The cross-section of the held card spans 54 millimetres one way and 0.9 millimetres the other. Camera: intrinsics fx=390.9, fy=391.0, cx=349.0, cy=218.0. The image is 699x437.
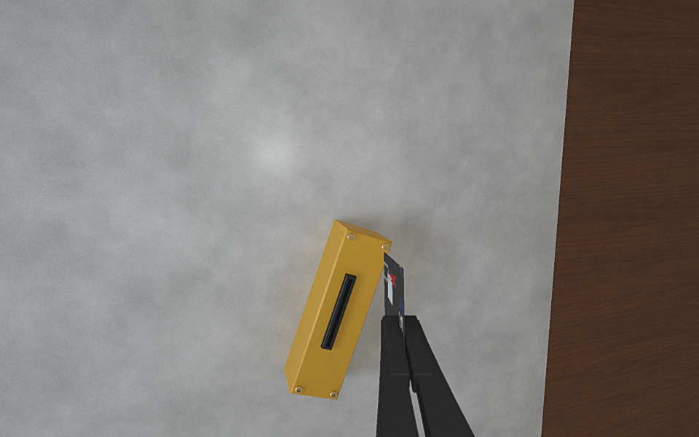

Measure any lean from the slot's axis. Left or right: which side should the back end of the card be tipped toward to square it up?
Right
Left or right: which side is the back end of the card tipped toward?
Left
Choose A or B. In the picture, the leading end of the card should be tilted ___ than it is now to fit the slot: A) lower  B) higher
B
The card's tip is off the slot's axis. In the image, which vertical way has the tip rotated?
Down
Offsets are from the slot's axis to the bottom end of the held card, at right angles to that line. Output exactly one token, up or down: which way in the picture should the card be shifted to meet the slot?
down
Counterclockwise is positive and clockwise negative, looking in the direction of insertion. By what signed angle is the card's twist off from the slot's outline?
+19°
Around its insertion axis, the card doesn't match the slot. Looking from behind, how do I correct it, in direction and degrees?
Clockwise by 19°
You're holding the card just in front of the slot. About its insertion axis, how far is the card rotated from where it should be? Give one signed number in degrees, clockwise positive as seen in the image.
-19°
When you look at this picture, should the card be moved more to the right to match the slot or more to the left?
left
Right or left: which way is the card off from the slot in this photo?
It's off to the right.
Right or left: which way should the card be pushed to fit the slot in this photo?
It should be pushed to the left.
